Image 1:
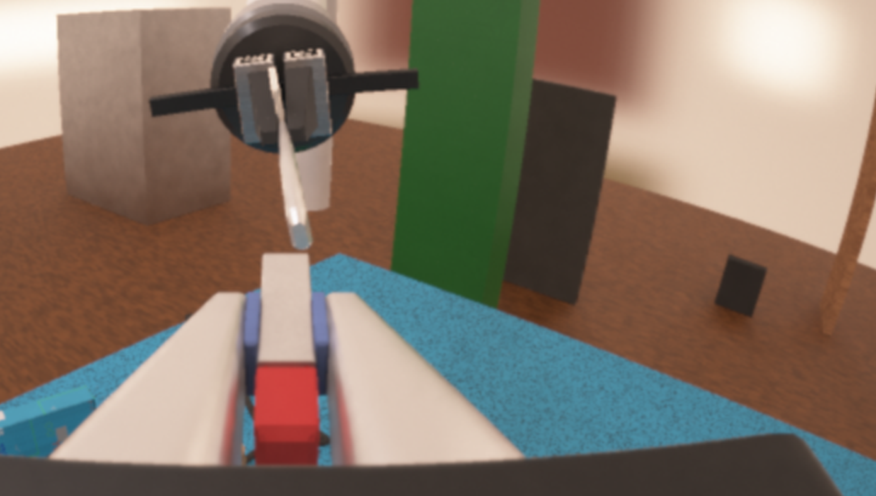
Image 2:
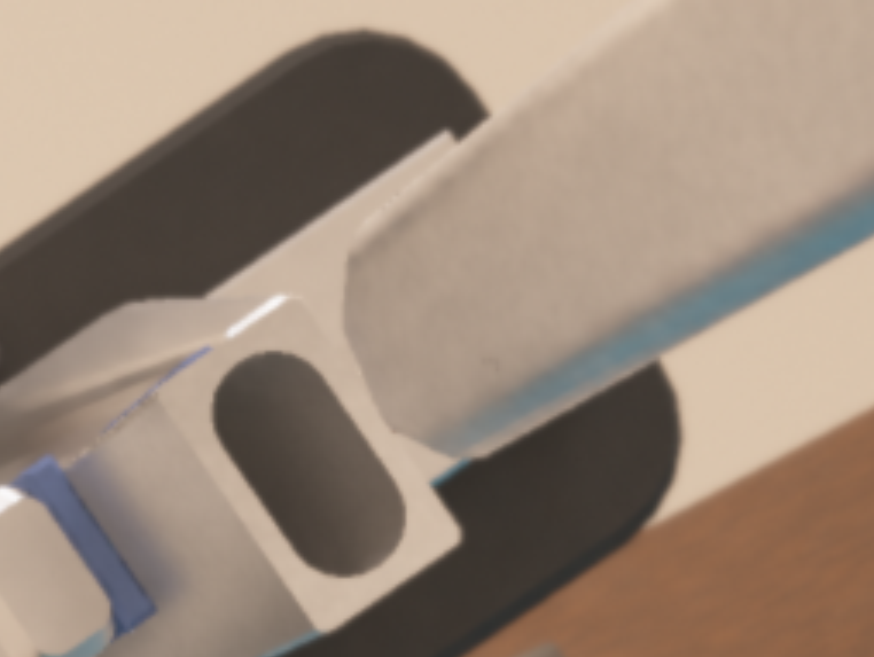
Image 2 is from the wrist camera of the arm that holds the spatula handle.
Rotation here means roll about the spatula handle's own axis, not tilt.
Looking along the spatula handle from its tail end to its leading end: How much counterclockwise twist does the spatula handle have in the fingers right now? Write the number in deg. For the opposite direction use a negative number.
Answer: -5
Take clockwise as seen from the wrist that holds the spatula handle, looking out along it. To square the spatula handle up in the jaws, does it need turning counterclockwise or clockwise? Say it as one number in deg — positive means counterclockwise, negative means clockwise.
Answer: 5
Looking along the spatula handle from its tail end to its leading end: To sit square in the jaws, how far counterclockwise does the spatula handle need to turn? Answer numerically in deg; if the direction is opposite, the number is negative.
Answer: 5
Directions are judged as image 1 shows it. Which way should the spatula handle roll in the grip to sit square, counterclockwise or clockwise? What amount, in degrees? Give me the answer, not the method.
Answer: Clockwise, 5°
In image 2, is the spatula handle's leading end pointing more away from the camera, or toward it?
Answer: Away
